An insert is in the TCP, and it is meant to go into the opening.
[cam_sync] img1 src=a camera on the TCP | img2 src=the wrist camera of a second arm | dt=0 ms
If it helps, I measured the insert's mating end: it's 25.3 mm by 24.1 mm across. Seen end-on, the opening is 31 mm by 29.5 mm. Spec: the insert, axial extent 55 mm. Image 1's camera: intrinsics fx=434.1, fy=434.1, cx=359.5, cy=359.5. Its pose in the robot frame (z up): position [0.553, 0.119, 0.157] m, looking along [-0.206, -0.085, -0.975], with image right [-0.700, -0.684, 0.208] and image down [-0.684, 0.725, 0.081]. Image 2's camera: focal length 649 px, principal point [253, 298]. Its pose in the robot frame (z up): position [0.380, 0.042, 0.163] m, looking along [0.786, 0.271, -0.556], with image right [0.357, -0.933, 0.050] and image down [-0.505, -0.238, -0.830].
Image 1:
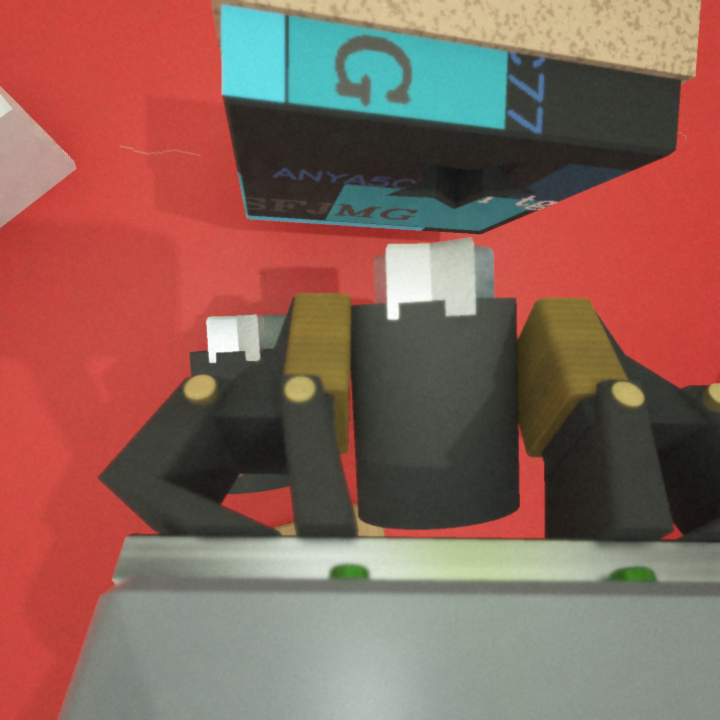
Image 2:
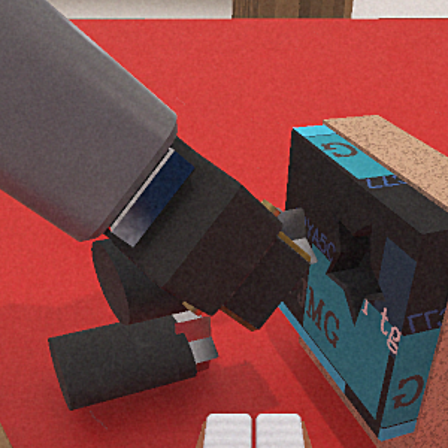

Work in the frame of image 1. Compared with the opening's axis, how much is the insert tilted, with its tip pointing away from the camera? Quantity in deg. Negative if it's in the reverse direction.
-1
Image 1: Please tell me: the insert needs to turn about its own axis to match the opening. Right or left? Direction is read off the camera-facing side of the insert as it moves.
Right
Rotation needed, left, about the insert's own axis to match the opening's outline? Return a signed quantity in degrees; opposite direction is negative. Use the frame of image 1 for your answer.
-5
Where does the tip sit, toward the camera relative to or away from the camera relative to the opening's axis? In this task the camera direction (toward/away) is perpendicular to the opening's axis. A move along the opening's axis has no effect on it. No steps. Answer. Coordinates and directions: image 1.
Toward
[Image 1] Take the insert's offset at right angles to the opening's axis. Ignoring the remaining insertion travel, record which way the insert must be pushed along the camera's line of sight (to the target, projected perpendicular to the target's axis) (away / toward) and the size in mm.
Away, 8.7 mm
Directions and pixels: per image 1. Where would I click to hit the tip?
[430, 249]
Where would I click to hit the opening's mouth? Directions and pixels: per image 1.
[463, 186]
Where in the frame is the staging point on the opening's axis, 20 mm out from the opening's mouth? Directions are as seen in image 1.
[459, 279]
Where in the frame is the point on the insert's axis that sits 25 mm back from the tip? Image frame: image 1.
[435, 370]
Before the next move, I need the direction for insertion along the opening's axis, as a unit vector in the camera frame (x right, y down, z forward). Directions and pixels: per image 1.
[0.02, -1.00, -0.08]
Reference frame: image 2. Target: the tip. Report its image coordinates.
[295, 243]
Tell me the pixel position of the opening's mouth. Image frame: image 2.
[352, 267]
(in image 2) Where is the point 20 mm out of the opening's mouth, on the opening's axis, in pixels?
[290, 279]
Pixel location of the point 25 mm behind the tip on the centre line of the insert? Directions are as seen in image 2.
[216, 259]
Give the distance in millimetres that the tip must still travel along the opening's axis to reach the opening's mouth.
14.8 mm
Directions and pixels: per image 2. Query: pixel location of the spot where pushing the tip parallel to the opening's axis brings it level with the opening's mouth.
[340, 236]
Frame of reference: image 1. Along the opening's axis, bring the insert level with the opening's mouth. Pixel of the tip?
[433, 174]
